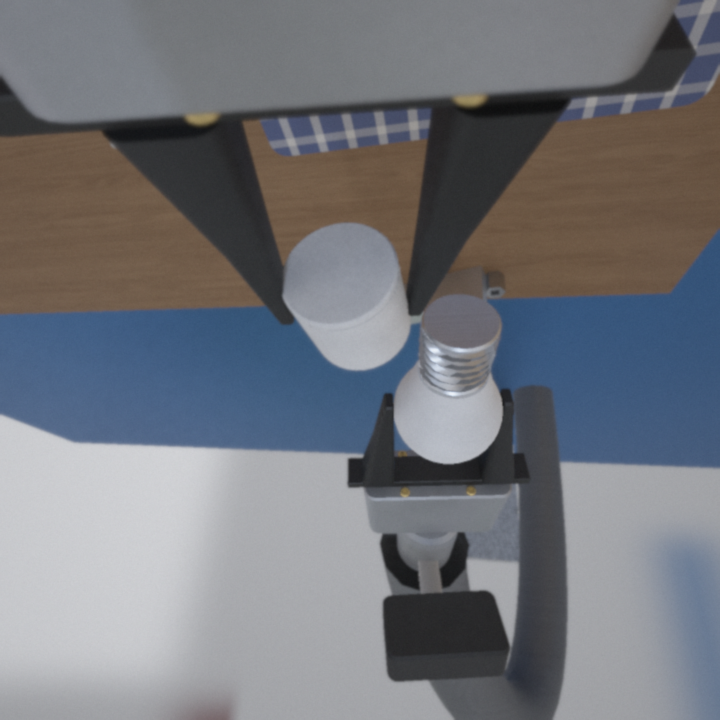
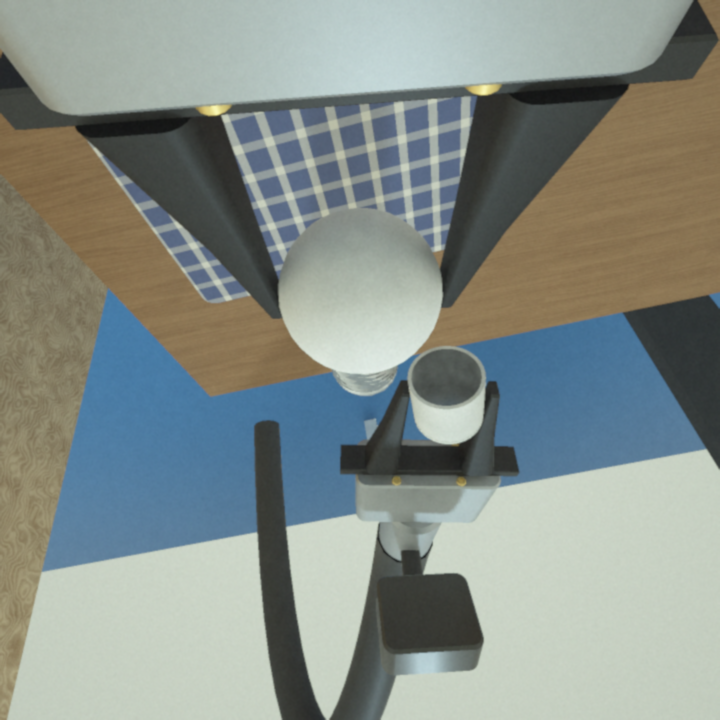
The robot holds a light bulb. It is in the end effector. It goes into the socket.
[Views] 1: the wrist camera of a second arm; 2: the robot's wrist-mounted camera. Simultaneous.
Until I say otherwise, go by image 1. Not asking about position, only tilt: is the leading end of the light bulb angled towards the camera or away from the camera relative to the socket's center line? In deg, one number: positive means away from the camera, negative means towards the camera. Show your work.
Leading end at (461, 320)
50 mm back along its center line: (447, 403)
If it were straight, that would be at (460, 373)
The difference has a component of 28.7 px towards the camera
At about 2.31 px/mm, that's 28.7 / 2.31 = 12.4 mm
Its back end leans asin(12.4 / 50) = 14° that way, so its leading end points away from the camera
So: 14

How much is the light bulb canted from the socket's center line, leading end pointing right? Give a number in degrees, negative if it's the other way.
10

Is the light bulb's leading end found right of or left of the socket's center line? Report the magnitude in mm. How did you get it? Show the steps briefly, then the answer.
Leading end at (461, 320), socket at (361, 324)
Gap along the axis ≈ 10.7 mm
Pushed straight in, it lands at (461, 303)
Its miss has a component of 102.1 px right
Scale that way ≈ 3.35 px/mm
Offset = 102.1 / 3.35 = 30.5 mm
So: 30.5 mm right
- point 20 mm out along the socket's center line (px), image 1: (372, 349)
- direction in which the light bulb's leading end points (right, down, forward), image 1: [-0.08, -0.61, -0.79]
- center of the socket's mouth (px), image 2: (445, 376)
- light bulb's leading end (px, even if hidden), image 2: (364, 365)
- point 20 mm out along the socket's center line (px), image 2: (444, 344)
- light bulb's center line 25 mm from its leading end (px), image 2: (363, 337)
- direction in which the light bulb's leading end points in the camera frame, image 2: [0.04, 0.38, 0.93]
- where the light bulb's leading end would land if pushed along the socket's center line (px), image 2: (369, 380)

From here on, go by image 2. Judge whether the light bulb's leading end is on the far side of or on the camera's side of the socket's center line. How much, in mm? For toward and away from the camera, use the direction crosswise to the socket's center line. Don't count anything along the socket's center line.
4.2 mm to the far side

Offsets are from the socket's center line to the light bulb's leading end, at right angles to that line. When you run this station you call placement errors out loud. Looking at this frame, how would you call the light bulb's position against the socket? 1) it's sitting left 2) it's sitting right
1

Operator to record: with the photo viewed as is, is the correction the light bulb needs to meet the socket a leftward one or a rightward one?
Rightward
